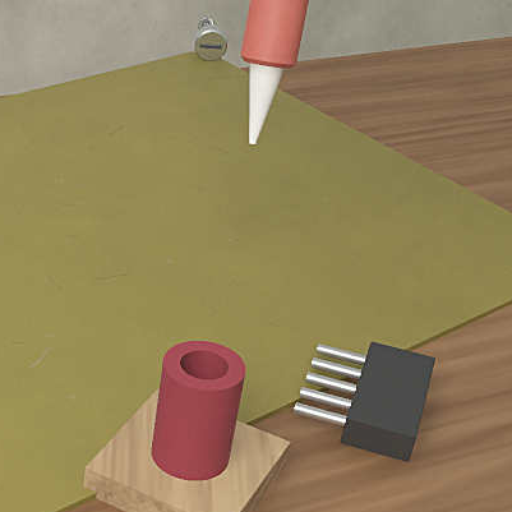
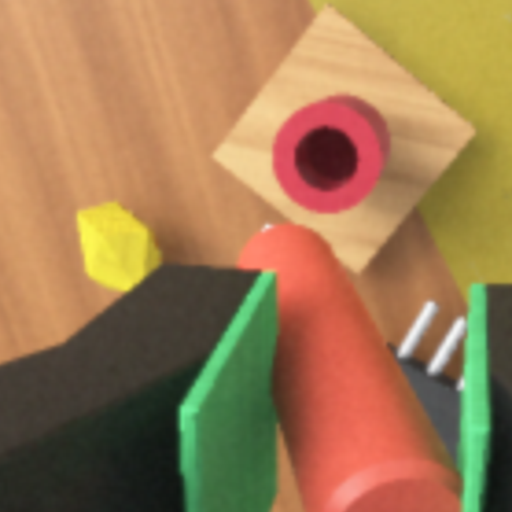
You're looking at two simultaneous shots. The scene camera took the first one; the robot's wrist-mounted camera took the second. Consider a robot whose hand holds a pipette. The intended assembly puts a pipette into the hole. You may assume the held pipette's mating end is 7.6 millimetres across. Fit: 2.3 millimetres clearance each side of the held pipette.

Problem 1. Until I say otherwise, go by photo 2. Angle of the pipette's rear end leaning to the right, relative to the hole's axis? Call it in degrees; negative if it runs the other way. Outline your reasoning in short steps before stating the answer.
Tip at (269, 229)
50 mm back along its center line: (334, 381)
If it were straight, that would be at (176, 323)
The difference has a component of 150.5 px to the right
At about 10.63 px/mm, that's 150.5 / 10.63 = 14.2 mm
Its rear end leans asin(14.2 / 50) = 16° that way, so its tip points to the left
So: 16
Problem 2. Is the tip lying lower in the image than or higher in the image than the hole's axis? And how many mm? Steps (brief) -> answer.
Tip at (269, 229), hole at (326, 158)
Gap along the axis ≈ 61.4 mm
Pushed straight in, it lands at (324, 173)
Its miss has a component of 15.0 px toward the bottom of the picture
Scale that way ≈ 5.29 px/mm
Offset = 15.0 / 5.29 = 2.8 mm
So: Lower, 2.8 mm
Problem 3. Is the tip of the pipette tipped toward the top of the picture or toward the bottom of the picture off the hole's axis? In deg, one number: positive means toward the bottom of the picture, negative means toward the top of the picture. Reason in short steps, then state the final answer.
Tip at (269, 229)
50 mm back along its center line: (334, 381)
If it were straight, that would be at (176, 323)
The difference has a component of 63.3 px toward the bottom of the picture
At about 10.29 px/mm, that's 63.3 / 10.29 = 6.2 mm
Its rear end leans asin(6.2 / 50) = 7° that way, so its tip points toward the top of the picture
So: -7
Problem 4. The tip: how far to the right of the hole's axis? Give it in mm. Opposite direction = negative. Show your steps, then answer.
Tip at (269, 229), hole at (326, 158)
Gap along the axis ≈ 61.4 mm
Pushed straight in, it lands at (324, 173)
Its miss has a component of 1.8 px to the left
Scale that way ≈ 5.2 px/mm
Offset = 1.8 / 5.2 = 0.3 mm
So: -0.3
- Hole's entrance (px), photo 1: (204, 364)
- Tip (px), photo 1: (252, 143)
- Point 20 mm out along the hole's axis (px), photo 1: (214, 298)
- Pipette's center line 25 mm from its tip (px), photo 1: (274, 26)
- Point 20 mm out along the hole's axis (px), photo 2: (312, 171)
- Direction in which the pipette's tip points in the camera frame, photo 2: [-0.23, -0.40, 0.88]
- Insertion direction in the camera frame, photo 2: [0.05, -0.30, 0.95]
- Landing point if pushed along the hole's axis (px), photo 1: (215, 365)
